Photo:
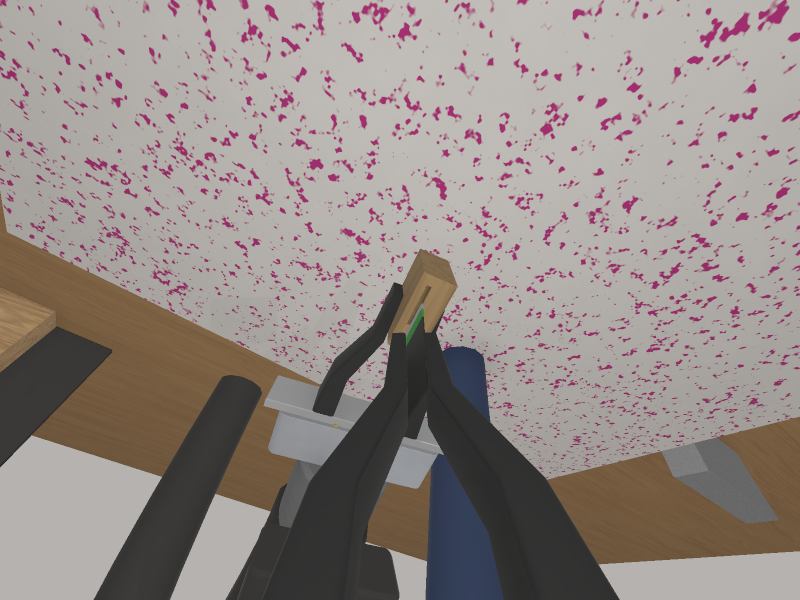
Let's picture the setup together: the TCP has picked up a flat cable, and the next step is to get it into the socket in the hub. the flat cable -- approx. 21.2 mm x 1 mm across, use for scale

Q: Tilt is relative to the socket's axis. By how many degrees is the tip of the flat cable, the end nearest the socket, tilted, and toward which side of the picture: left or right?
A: 2° to the right
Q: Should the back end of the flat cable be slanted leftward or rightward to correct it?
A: It should be slanted rightward.
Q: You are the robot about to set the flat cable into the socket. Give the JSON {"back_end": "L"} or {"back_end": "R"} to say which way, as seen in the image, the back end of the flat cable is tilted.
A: {"back_end": "L"}
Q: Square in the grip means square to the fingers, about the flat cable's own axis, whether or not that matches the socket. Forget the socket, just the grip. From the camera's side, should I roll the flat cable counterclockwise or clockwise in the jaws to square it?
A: counterclockwise
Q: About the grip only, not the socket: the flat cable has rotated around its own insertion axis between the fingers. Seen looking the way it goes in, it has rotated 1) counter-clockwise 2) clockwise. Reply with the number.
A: 2
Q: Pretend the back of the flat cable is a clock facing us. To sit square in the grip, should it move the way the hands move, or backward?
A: It should move backward, 23°.
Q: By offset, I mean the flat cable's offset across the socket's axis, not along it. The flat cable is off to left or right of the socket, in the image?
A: Left
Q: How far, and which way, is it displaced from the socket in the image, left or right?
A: 3.5 mm left
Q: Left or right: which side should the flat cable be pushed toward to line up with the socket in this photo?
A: right
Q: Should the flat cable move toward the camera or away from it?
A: toward
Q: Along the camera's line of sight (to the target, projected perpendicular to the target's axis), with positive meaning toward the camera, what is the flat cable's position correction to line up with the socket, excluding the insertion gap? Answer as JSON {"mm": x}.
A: {"mm": 0.9}
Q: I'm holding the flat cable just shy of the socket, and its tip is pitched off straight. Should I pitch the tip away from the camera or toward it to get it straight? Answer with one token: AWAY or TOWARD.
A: AWAY
